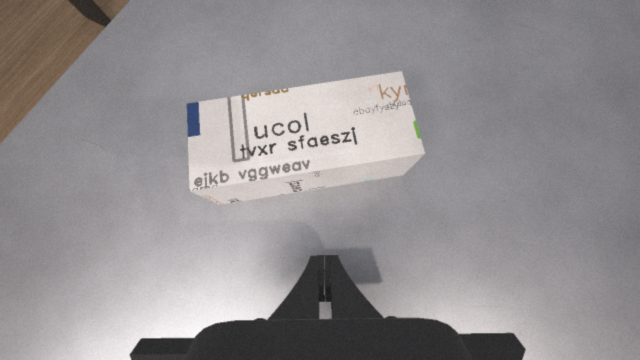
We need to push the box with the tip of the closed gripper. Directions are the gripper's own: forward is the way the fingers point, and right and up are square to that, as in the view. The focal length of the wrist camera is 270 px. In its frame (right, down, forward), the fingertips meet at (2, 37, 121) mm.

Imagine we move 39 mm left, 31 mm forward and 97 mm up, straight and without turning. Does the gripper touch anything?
Yes.
